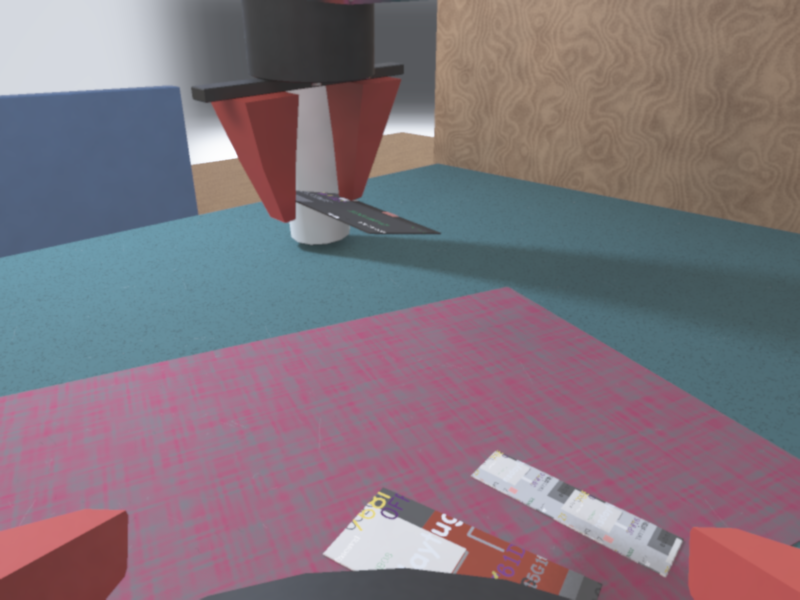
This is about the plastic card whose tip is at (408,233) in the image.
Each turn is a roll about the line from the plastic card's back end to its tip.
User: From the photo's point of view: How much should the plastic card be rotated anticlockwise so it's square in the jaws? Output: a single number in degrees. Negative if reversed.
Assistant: 16
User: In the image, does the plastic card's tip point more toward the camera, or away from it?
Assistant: toward
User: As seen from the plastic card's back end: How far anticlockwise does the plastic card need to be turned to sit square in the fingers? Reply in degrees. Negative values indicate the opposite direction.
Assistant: -16
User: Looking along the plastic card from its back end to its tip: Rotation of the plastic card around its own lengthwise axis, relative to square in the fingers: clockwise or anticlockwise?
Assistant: anticlockwise
